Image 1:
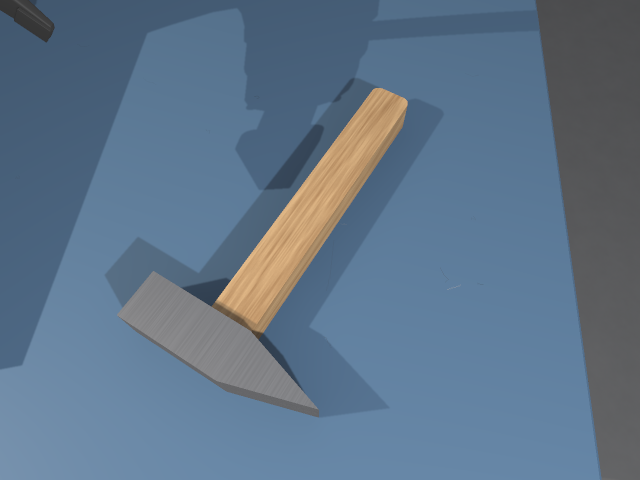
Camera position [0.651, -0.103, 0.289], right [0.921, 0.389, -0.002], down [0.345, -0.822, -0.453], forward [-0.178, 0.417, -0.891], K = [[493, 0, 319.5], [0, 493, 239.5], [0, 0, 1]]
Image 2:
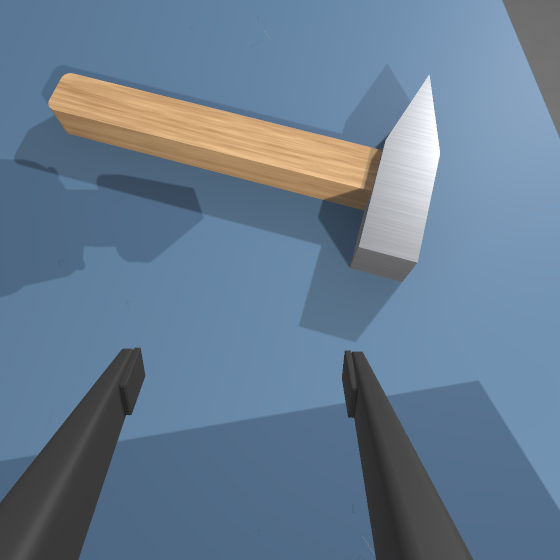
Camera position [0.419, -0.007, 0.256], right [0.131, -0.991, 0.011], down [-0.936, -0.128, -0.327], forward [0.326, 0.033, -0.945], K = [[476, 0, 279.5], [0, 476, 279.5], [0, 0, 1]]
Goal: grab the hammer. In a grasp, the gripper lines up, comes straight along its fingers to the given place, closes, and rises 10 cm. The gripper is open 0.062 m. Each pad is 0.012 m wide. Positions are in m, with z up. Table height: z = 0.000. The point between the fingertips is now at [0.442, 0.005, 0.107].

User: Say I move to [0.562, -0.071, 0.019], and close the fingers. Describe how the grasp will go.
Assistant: A finger hits the hammer on the way in.

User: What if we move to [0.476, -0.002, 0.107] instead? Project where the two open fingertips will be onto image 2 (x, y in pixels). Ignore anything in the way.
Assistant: [187, 261] and [373, 264]
